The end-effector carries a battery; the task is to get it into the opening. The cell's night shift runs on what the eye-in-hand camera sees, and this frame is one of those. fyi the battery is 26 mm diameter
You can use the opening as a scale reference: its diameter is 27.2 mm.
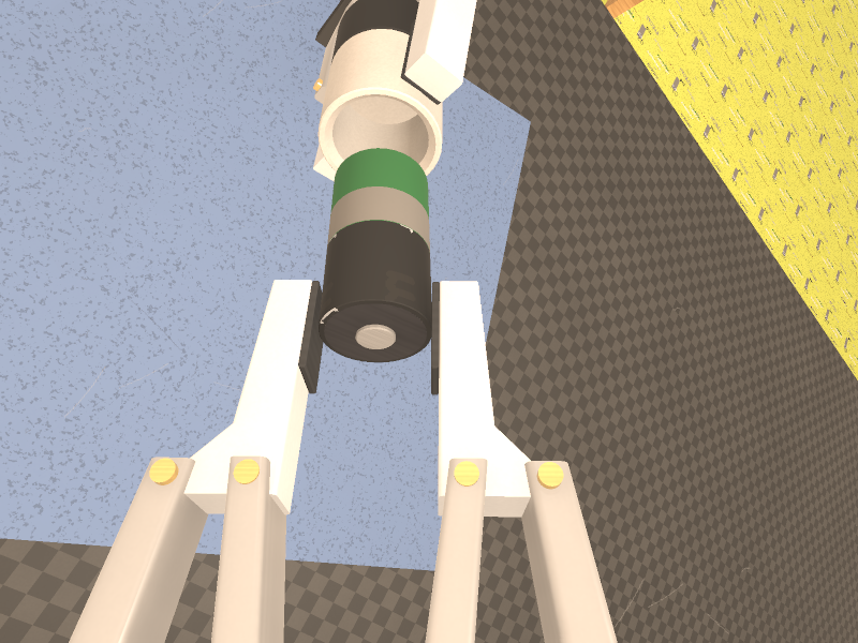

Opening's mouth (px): (380, 144)
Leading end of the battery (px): (381, 185)
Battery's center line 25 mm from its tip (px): (378, 252)
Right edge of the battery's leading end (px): (427, 190)
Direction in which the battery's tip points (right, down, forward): [-0.03, -0.82, 0.57]
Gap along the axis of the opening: 10.6 mm
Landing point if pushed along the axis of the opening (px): (383, 160)

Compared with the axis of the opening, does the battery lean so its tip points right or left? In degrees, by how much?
Left, 2°

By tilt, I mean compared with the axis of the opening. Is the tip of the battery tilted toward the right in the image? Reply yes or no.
no

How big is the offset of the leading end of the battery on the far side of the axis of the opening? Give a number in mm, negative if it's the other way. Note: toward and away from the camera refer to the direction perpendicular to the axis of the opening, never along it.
5.5

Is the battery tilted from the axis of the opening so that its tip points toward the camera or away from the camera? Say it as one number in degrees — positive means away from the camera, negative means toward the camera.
0

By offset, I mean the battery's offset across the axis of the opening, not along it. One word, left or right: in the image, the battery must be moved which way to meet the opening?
left

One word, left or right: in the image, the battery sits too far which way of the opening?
right
